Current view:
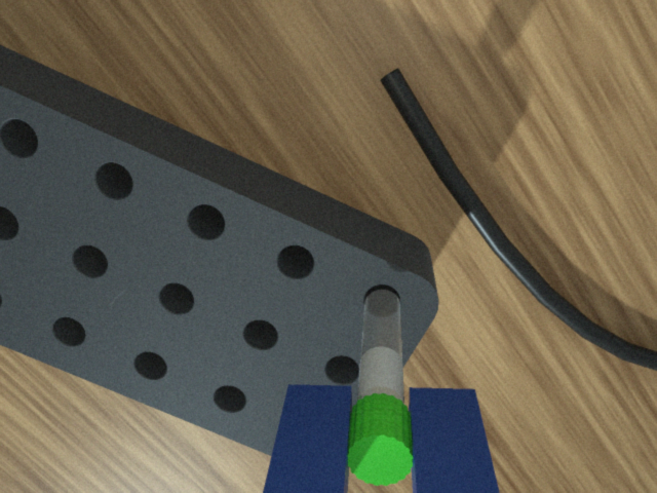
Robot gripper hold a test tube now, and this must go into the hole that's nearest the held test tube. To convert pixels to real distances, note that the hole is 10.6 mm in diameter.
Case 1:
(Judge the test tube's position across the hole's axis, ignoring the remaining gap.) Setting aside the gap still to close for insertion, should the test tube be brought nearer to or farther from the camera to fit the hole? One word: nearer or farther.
farther

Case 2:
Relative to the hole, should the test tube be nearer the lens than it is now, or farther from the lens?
Farther
